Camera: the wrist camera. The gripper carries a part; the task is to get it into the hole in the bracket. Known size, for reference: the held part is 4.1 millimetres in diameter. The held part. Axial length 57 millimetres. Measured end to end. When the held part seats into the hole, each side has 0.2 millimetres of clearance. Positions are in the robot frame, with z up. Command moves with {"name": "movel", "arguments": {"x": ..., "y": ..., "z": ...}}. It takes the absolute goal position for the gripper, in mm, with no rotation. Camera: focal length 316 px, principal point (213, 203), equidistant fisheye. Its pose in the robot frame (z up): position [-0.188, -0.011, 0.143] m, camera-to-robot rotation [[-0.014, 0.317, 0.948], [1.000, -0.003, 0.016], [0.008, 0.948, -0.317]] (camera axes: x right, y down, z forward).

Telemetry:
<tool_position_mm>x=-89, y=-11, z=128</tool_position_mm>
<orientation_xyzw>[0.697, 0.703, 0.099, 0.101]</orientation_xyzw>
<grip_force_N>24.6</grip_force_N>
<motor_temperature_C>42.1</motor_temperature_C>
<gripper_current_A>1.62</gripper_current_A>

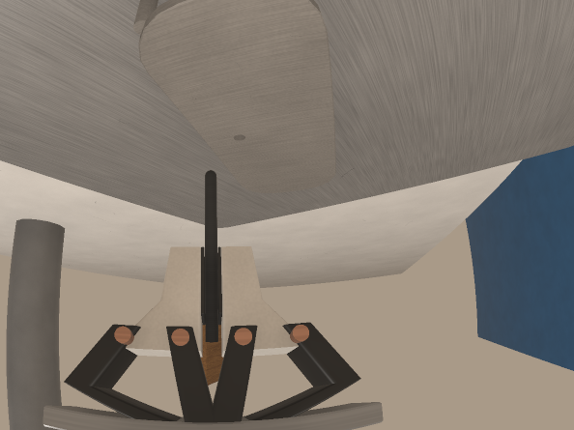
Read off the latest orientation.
[0.697, 0.703, 0.099, 0.101]
